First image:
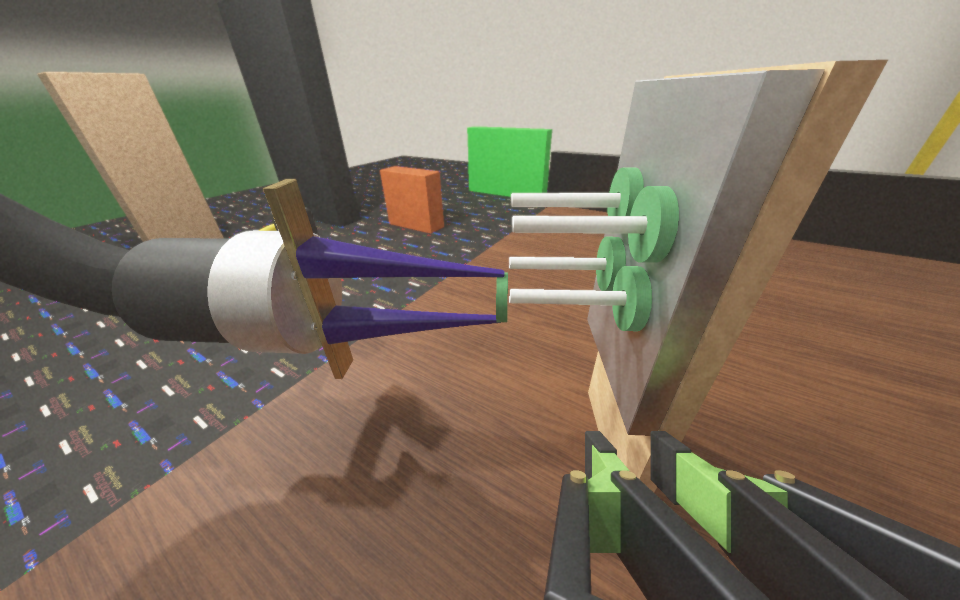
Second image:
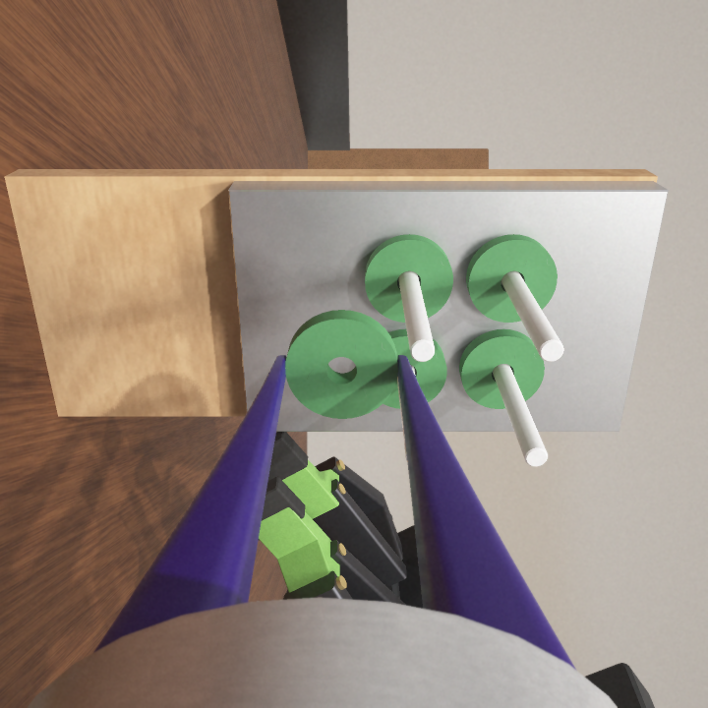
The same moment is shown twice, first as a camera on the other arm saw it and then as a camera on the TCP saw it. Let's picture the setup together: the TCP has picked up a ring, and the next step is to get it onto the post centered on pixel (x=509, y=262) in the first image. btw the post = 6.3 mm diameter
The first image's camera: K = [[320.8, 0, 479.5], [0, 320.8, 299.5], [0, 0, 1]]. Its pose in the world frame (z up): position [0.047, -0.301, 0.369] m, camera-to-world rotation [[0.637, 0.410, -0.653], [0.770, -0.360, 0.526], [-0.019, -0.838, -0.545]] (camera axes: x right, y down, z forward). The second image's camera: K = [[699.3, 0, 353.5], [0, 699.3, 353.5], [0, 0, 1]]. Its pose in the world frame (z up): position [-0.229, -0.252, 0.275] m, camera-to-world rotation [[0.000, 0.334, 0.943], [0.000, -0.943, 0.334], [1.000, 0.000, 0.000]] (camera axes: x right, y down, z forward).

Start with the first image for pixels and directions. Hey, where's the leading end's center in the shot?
x=507, y=297
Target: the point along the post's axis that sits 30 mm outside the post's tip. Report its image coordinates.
x=453, y=262
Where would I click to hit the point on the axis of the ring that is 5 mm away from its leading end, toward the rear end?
x=498, y=297
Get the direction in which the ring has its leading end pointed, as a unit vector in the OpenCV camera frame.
[1.00, 0.02, -0.08]
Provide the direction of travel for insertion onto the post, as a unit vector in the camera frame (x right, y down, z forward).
[1.00, 0.02, -0.07]
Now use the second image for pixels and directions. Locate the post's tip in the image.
x=422, y=351
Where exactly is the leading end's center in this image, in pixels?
x=342, y=359
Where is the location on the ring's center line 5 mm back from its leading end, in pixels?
x=341, y=368
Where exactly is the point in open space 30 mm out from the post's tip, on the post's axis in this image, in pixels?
x=434, y=413
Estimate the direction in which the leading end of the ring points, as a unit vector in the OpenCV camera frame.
[0.01, -0.44, 0.90]
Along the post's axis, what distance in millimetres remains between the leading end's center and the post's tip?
0.4 mm
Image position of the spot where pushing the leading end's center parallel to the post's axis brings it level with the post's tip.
x=342, y=359
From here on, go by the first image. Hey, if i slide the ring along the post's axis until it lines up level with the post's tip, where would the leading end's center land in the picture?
x=508, y=297
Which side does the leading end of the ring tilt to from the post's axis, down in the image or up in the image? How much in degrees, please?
0°
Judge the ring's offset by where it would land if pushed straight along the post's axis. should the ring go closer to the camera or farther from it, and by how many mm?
closer to the camera, 8.2 mm
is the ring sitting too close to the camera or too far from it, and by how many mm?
too far from the camera, 8.2 mm
